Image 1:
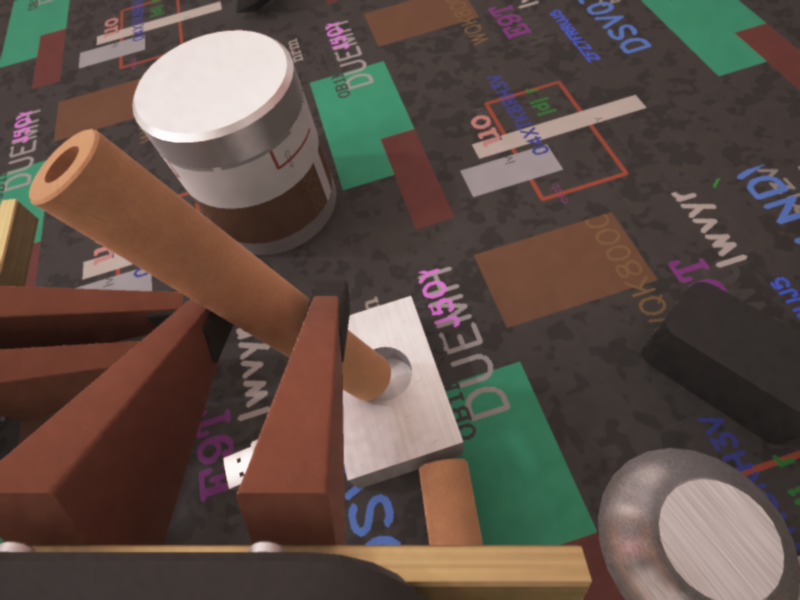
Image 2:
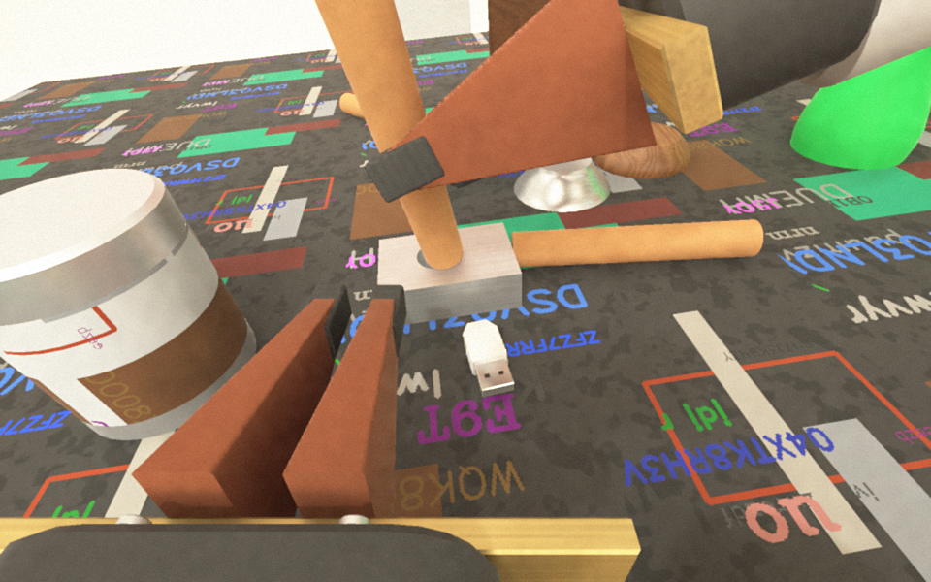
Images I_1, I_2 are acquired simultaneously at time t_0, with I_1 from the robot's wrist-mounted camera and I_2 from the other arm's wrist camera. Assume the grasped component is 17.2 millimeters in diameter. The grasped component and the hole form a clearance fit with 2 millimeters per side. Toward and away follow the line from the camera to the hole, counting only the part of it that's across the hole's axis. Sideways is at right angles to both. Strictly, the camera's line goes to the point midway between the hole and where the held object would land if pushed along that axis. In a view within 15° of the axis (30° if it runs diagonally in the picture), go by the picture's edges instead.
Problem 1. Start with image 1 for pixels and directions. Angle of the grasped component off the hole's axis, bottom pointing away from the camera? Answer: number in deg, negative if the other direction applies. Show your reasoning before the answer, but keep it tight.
Bottom at (369, 377)
50 mm back along its center line: (282, 316)
If it were straight, that would be at (338, 313)
The difference has a component of 24.8 px away from the camera
At about 3.08 px/mm, that's 24.8 / 3.08 = 8.1 mm
Its tail end leans asin(8.1 / 50) = 9° that way, so its bottom points towards the camera
So: -9
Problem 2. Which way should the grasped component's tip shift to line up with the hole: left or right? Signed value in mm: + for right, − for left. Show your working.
Bottom at (369, 377), hole at (383, 373)
Gap along the axis ≈ 4.4 mm
Pushed straight in, it lands at (371, 381)
Its miss has a component of 14.2 px left
Scale that way ≈ 2.73 px/mm
Offset = 14.2 / 2.73 = 5.2 mm
So: 5.2
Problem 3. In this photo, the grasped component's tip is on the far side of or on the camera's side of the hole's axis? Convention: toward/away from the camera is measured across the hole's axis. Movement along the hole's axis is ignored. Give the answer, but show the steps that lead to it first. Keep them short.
Image 1: bottom at (369, 377), hole at (383, 373)
Image 2: bottom at (443, 252), hole at (440, 254)
Let g be the gap along the axis, d the offset away from image 1's camera, and s the offset to the right in image 1
s ≈ -5.2 mm
In image 1 it looks 0.5 mm out along the axis: 0.38 g + 0.92 d + 0.03 s = 0.5
In image 2 it looks 0.7 mm out along the axis: 0.82 g - 0.08 d + 0.57 s = 0.7
Solving: g = 4.4 mm, d = -1.1 mm
So: camera's side
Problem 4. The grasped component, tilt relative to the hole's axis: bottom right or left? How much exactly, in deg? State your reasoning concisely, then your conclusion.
Bottom at (369, 377)
50 mm back along its center line: (282, 316)
If it were straight, that would be at (338, 313)
The difference has a component of 54.0 px left
At about 3.68 px/mm, that's 54.0 / 3.68 = 14.7 mm
Its tail end leans asin(14.7 / 50) = 17° that way, so its bottom points right
So: 17° right
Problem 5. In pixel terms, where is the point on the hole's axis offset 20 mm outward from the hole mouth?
(374, 351)
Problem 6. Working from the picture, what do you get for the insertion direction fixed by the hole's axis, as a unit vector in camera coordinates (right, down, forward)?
[0.12, 0.49, 0.87]
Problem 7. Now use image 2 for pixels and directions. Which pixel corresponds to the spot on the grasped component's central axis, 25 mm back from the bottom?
(430, 215)
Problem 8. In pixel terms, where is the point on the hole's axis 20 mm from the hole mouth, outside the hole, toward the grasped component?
(434, 215)
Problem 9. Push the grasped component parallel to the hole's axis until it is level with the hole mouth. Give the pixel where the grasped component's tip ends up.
(444, 260)
